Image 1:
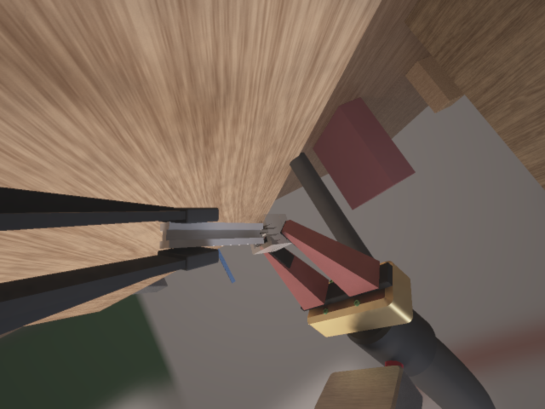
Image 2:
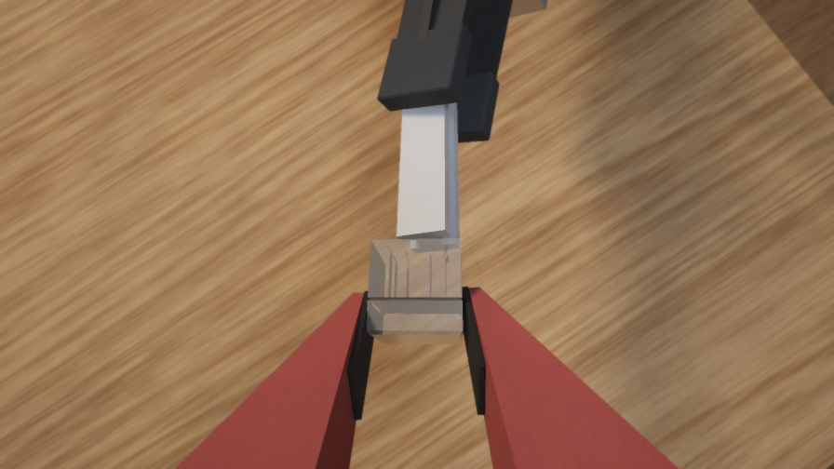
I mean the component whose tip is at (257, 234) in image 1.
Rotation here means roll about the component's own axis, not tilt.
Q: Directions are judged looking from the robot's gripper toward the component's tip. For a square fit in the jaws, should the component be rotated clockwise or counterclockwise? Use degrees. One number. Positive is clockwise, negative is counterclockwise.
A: 9

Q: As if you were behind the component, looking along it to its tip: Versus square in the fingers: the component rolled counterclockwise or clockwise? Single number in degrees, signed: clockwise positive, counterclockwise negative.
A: -9
